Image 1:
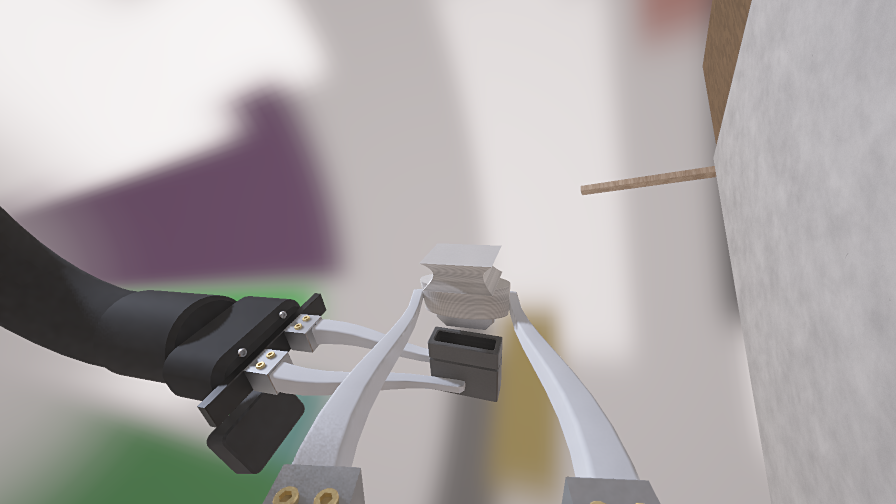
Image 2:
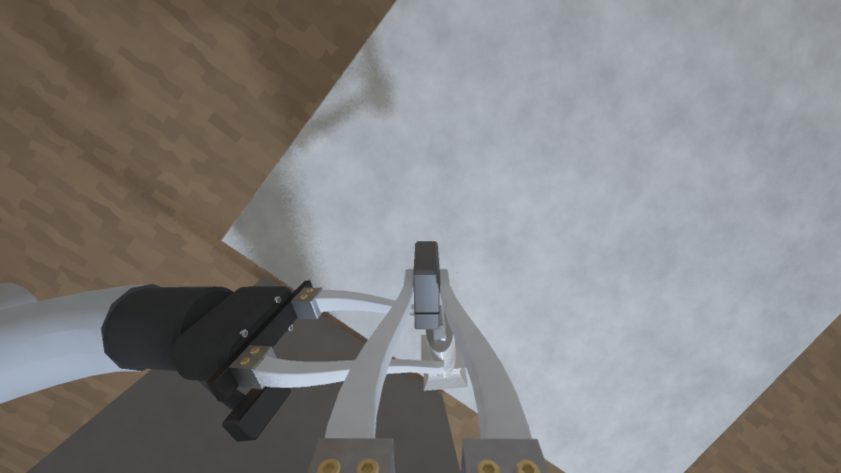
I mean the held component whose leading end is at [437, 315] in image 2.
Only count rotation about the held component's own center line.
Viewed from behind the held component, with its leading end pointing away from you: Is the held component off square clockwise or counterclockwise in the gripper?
clockwise
